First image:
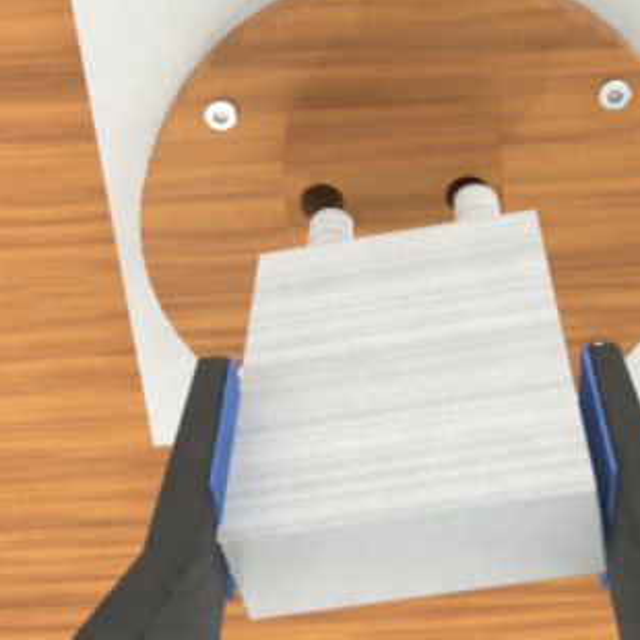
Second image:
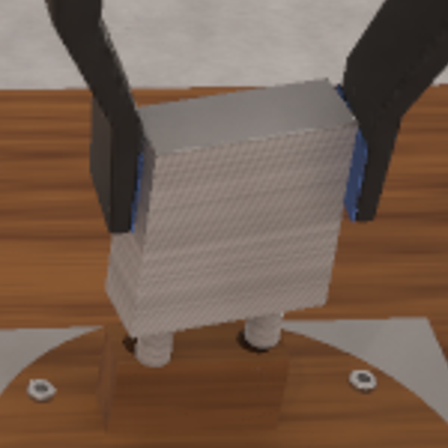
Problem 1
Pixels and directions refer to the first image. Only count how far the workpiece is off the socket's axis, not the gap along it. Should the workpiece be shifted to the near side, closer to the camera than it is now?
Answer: Yes

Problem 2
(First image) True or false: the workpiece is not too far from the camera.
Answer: False

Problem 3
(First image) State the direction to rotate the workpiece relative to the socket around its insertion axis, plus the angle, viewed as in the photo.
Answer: clockwise, 9°

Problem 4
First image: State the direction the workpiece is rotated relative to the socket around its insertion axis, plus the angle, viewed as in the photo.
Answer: counterclockwise, 9°

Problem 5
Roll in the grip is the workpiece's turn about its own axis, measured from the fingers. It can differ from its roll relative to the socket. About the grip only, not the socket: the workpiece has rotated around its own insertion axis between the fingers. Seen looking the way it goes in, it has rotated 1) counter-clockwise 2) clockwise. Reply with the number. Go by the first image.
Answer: 1

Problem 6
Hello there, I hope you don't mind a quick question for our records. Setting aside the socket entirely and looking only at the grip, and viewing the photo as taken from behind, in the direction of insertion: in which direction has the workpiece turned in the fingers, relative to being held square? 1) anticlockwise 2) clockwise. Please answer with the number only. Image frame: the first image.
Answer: 1

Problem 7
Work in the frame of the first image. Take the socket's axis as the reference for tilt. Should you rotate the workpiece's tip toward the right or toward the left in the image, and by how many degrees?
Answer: Toward the left, 2°

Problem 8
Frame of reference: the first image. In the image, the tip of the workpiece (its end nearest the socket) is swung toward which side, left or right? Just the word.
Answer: right

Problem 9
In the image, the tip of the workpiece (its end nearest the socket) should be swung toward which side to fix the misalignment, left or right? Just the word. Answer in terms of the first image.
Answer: left

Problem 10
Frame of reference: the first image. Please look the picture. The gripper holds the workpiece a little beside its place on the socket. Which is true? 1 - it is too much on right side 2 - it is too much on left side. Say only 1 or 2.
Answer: 1

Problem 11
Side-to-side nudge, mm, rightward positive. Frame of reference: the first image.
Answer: -1.3 mm
